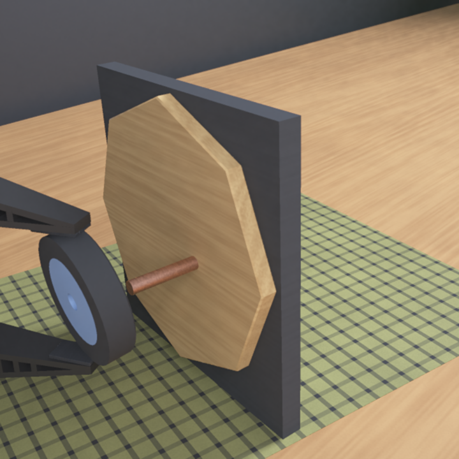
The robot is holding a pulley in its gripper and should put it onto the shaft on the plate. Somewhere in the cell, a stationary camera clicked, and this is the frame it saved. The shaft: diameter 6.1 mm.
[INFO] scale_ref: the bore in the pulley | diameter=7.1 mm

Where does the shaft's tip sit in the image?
[129, 288]

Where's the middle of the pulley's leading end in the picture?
[99, 288]

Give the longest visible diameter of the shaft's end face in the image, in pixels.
15

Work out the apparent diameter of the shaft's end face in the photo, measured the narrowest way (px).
6

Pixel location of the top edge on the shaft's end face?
[126, 280]

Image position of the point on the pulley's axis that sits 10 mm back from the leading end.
[76, 300]

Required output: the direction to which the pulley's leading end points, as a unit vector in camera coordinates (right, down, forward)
[0.79, -0.39, 0.48]

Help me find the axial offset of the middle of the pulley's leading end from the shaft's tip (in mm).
12.3

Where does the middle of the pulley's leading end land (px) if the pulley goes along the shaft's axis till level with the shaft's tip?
[127, 277]

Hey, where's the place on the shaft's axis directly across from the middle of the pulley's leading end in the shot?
[101, 299]

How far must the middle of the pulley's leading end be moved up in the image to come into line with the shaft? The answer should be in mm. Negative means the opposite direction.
-4.0

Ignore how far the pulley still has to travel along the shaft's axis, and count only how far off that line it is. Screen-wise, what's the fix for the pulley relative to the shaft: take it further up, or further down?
Take it further down on the screen.

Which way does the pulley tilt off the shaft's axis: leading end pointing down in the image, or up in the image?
Up

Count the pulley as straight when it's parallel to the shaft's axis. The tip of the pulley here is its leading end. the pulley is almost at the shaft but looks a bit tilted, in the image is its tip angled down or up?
its tip is angled up.

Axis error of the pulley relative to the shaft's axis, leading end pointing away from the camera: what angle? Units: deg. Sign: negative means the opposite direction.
-3

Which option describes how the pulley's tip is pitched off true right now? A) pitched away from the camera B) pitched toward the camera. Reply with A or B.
B
